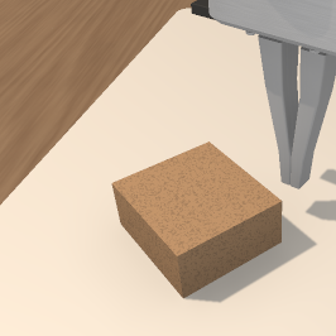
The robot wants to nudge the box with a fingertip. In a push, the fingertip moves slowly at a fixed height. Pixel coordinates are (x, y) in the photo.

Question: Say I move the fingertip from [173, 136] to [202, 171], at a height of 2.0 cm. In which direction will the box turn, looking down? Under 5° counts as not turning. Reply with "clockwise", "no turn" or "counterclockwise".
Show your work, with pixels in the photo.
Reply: In the photo, it goes mostly down.
The center of mass is at [197, 213]. Projected to the push's height, it's at [196, 206].
The push's line passes right of the center of mass.
Pushing down, right of the center of mass, turns it clockwise.
Answer: clockwise
